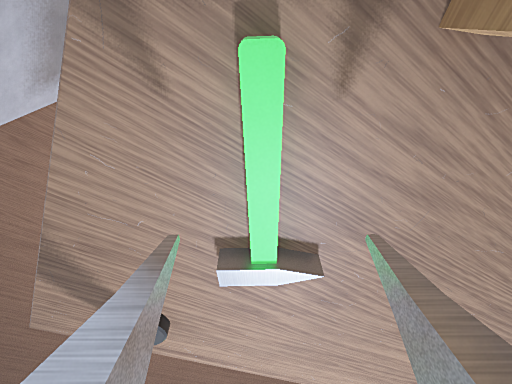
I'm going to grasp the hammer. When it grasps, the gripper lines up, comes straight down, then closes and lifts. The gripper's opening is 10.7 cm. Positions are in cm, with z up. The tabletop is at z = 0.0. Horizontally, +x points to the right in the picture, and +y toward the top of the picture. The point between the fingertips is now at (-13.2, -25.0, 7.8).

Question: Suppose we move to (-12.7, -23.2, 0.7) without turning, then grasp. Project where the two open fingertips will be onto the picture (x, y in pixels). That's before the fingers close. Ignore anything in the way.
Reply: (205, 152) and (344, 151)

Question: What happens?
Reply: It swings in the fingers, since they grip too far from its center of mass.

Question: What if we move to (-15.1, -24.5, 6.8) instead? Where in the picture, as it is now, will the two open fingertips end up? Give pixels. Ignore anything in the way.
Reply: (148, 219) and (329, 218)

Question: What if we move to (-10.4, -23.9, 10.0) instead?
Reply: (220, 255) and (448, 254)
